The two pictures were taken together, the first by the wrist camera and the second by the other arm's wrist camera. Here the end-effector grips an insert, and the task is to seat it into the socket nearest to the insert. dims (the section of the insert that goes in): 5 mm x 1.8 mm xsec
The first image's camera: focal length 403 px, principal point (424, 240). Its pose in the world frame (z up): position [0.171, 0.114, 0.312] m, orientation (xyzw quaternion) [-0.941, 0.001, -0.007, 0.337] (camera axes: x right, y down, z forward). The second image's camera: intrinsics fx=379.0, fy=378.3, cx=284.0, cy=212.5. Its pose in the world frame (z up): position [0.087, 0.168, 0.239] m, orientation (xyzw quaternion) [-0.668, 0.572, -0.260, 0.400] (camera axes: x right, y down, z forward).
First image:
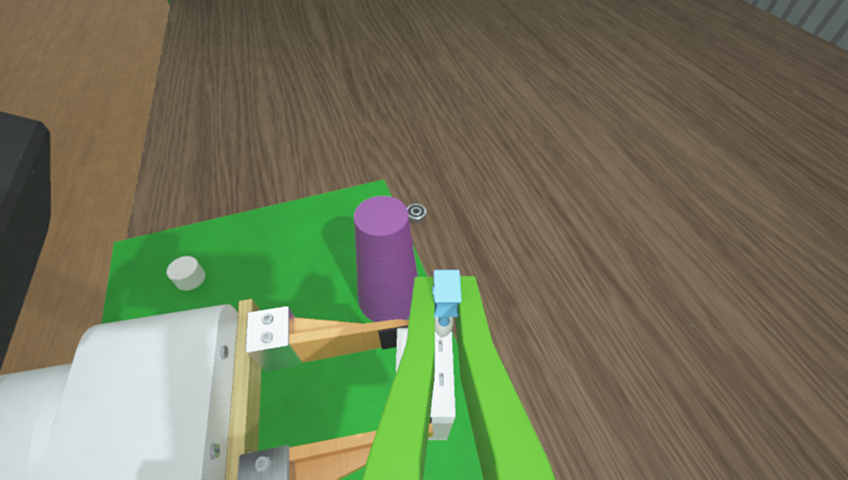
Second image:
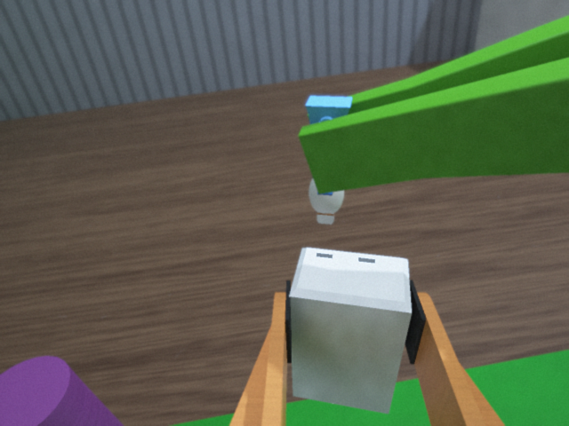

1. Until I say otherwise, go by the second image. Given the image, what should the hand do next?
It's lined up and straight, so slide it straight in.
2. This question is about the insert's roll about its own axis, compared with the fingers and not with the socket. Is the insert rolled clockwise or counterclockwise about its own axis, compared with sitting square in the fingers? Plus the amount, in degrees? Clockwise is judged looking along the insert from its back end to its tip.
0°
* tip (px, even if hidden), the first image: (441, 333)
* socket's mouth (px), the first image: (440, 345)
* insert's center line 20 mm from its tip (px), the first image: (444, 310)
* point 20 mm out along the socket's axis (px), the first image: (442, 325)
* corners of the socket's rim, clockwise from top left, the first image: (437, 339), (442, 339), (443, 352), (438, 352)
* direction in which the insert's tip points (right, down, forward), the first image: [-0.01, 0.57, 0.82]
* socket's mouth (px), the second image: (324, 255)
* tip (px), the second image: (325, 222)
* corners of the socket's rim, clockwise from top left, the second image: (316, 252), (332, 254), (332, 258), (315, 256)
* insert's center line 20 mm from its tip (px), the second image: (327, 163)
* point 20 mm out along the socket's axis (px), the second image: (326, 203)
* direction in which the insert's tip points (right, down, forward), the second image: [0.04, 0.82, 0.57]
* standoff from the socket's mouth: 13.2 mm
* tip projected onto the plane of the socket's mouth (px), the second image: (324, 255)
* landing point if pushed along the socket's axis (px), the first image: (440, 345)
